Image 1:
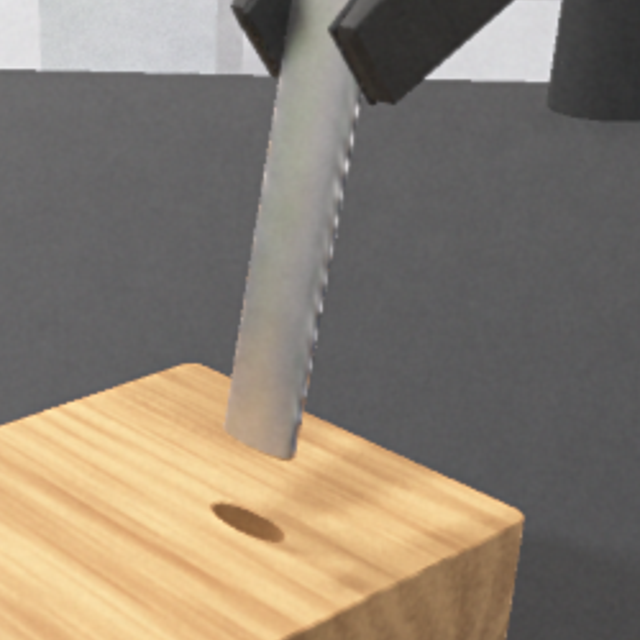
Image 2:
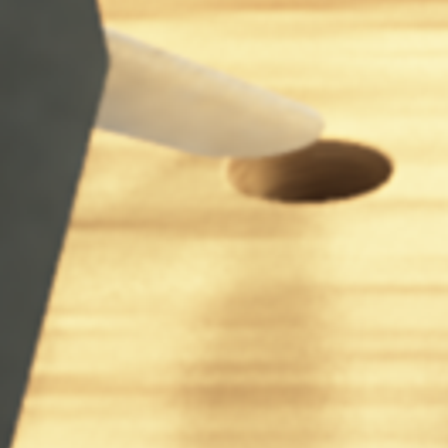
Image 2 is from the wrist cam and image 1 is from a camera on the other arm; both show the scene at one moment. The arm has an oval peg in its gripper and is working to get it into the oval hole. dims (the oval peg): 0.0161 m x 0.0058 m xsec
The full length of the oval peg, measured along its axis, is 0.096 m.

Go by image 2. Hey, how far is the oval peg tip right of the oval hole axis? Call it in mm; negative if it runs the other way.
-1.7
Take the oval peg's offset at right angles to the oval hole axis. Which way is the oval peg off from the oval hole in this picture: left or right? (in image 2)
left
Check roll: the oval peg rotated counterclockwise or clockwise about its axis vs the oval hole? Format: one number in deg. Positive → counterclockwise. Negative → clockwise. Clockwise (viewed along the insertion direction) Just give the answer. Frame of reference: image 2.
0
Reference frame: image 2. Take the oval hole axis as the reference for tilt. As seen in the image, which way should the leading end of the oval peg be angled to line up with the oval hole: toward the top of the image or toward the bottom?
bottom
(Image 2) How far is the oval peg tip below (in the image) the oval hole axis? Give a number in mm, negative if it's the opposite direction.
-0.1
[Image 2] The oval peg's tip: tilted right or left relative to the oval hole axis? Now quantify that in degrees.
0°
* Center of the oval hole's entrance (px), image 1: (248, 520)
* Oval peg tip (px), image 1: (258, 445)
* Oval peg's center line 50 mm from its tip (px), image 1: (311, 136)
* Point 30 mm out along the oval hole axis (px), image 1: (254, 358)
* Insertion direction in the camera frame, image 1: [0.02, 0.86, 0.51]
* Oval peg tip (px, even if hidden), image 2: (241, 127)
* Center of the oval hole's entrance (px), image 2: (308, 169)
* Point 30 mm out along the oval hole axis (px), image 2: (204, 79)
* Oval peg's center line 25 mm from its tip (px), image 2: (128, 91)
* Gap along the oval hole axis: 15.1 mm
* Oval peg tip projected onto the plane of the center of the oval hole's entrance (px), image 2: (290, 168)
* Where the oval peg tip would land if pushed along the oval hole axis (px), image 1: (254, 525)
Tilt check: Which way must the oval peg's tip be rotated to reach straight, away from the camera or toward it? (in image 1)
The tip must be rotated 6° away from the camera.
